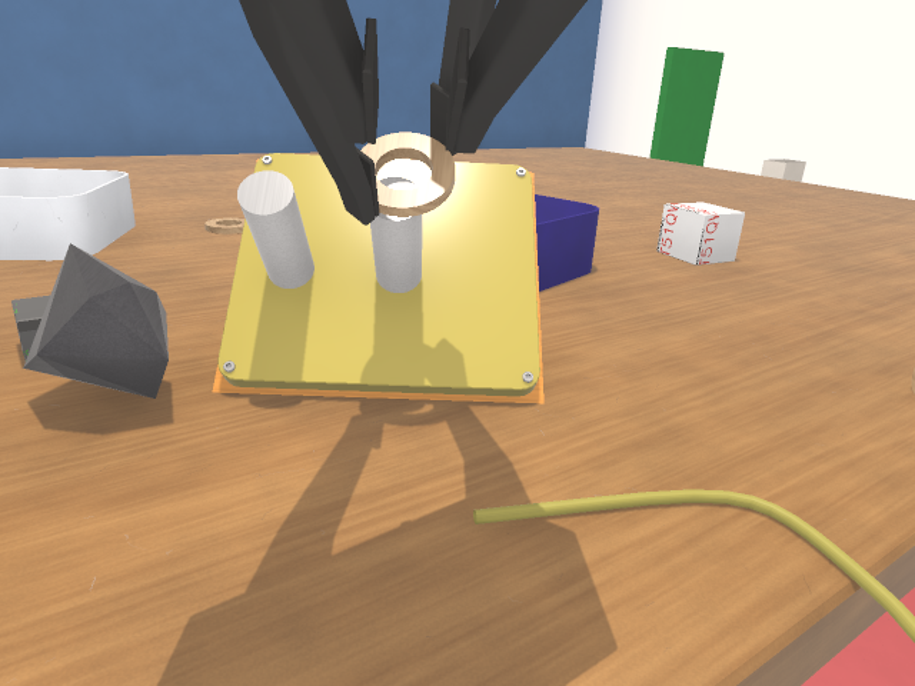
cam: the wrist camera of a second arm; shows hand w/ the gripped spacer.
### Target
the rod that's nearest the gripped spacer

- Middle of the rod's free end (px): (394, 198)
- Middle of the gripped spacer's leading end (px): (404, 178)
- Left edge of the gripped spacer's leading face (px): (354, 181)
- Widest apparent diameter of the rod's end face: 55 px
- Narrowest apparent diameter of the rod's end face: 44 px
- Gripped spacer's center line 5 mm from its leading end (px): (403, 168)
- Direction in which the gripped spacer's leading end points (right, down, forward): [-0.01, 0.50, 0.87]
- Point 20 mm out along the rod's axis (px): (393, 161)
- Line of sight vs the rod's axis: 38 degrees
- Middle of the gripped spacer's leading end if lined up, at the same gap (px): (394, 190)
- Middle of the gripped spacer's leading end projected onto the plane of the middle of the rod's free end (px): (405, 186)

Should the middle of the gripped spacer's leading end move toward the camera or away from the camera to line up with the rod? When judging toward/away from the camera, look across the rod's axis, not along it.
Toward

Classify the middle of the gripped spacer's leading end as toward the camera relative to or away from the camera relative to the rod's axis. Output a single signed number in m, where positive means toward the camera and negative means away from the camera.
-0.0053

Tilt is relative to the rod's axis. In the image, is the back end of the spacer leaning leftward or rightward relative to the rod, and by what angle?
Leftward, 2°

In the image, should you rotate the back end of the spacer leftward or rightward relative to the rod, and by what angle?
Rightward, 2°

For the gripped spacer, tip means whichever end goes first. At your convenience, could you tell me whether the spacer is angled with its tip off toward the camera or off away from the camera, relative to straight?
Toward
